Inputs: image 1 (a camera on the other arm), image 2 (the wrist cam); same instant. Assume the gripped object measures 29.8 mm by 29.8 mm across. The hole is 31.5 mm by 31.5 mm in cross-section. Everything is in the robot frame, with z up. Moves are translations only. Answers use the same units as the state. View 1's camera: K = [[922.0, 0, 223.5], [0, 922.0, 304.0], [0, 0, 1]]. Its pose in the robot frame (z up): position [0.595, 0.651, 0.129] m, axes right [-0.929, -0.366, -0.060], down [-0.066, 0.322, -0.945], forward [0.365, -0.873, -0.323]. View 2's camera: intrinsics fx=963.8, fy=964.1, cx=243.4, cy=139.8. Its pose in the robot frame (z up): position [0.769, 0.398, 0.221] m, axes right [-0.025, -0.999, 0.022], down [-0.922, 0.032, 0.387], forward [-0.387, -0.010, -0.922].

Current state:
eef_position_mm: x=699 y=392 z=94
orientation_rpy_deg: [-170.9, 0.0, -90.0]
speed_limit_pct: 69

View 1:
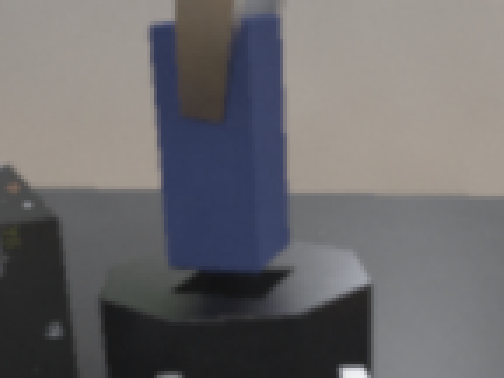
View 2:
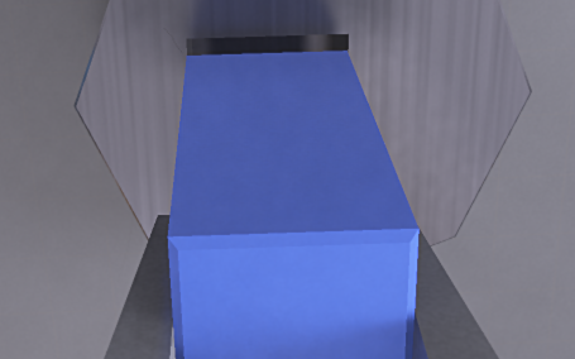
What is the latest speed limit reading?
69%

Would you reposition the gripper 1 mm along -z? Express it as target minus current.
x=0 y=0 z=-1
